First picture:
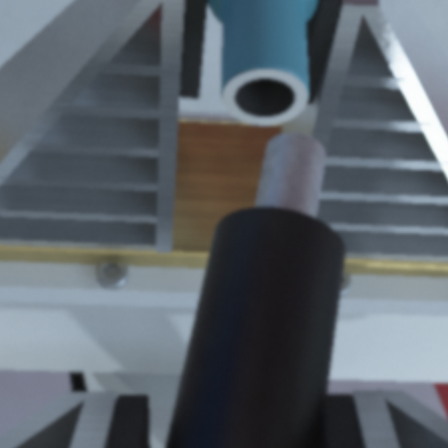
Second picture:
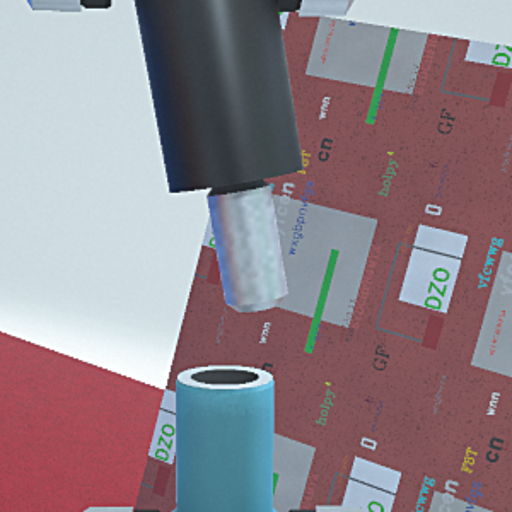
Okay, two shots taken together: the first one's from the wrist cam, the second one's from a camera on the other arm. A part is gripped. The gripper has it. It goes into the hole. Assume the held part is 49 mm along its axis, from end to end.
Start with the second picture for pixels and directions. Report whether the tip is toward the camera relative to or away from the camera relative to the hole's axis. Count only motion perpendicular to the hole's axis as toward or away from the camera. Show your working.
The second picture: tip at (258, 306), hole at (224, 377)
The first picture: tip at (297, 144), hole at (265, 97)
Let g be the gap along the axis, d the offset away from the second picture's camera, and s the offset to the right in the second picture
s ≈ 2.9 mm
In the second picture it looks 6.1 mm out along the axis: 0.97 g + 0.24 d = 6.1
In the first picture it looks 4.4 mm out along the axis: 0.76 g - 0.64 d + 0.08 s = 4.4
Solving: g = 6.1 mm, d = 0.7 mm
Final answer: away
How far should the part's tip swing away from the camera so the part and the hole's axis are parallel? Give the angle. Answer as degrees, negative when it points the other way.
-1
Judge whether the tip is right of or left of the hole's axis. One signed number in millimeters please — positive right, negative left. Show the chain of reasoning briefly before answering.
Tip at (258, 306), hole at (224, 377)
Gap along the axis ≈ 6.1 mm
Pushed straight in, it lands at (257, 375)
Its miss has a component of 32.8 px right
Scale that way ≈ 11.46 px/mm
Offset = 32.8 / 11.46 = 2.9 mm
Final answer: +2.9
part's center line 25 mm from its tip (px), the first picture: (252, 397)
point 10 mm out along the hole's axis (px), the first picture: (266, 181)
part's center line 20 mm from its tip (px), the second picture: (218, 73)
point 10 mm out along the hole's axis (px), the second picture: (225, 262)
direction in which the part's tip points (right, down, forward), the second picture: [0.17, 0.97, 0.17]
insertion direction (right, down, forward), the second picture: [0.00, 0.99, 0.14]
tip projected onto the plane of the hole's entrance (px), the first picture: (295, 94)
